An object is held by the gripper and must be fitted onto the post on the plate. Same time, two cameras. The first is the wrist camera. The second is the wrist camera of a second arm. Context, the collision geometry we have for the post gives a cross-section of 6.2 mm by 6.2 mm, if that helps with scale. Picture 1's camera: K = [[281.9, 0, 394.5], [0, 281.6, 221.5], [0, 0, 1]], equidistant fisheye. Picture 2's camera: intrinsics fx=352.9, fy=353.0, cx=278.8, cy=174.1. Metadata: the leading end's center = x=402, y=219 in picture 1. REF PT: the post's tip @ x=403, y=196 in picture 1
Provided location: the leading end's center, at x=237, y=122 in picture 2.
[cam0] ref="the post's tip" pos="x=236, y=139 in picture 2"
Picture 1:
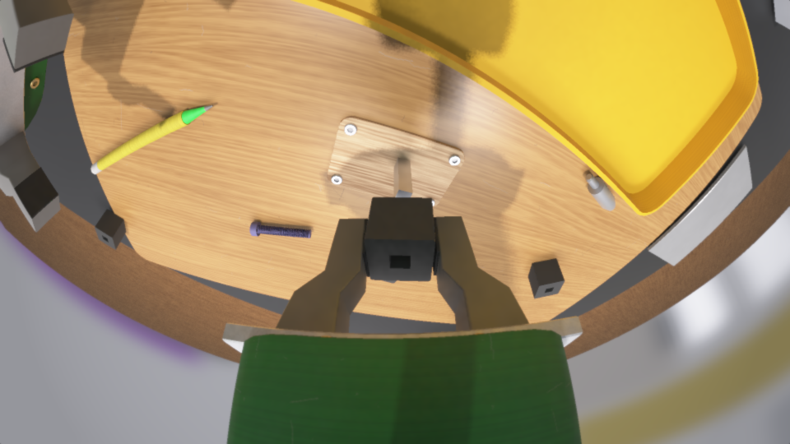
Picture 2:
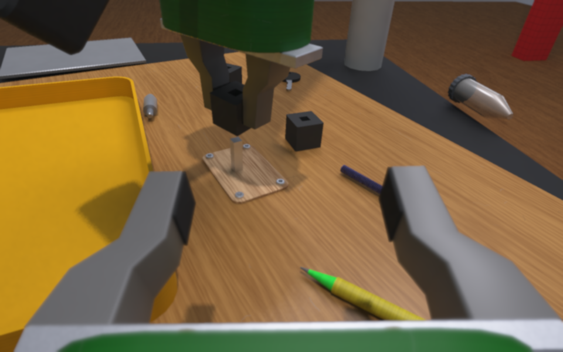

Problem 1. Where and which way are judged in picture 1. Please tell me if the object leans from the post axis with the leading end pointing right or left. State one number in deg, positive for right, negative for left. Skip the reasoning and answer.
+3
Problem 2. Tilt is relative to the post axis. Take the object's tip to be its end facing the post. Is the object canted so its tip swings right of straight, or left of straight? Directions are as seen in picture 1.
Right
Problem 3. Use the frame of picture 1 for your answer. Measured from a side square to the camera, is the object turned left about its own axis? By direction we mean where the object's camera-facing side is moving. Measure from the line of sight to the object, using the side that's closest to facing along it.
yes
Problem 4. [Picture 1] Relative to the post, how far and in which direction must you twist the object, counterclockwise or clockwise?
Twist it 21° clockwise.
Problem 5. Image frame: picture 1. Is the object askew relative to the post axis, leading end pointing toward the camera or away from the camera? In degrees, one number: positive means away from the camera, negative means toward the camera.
+4
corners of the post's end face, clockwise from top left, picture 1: x=398, y=189, x=412, y=193, x=407, y=203, x=393, y=199
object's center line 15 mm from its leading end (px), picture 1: x=400, y=247
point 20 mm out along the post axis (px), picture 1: x=404, y=232
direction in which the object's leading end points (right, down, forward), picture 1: [0.05, -0.68, 0.73]
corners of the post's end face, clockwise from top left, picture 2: x=229, y=138, x=238, y=136, x=242, y=140, x=233, y=142
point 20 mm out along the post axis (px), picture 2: x=235, y=112
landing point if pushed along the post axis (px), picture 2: x=237, y=139
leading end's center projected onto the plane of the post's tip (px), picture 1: x=401, y=197
